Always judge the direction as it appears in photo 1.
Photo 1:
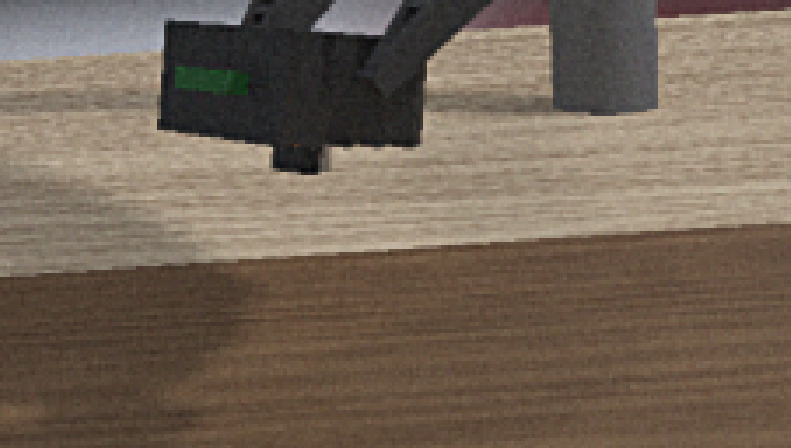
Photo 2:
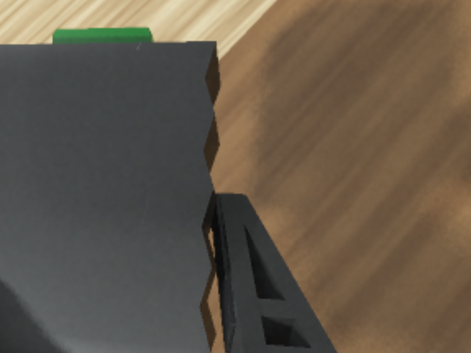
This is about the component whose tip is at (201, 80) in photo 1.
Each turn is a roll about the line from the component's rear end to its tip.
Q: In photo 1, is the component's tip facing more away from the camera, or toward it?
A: toward
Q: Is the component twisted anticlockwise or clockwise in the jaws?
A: clockwise
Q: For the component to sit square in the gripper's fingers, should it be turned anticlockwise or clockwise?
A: anticlockwise
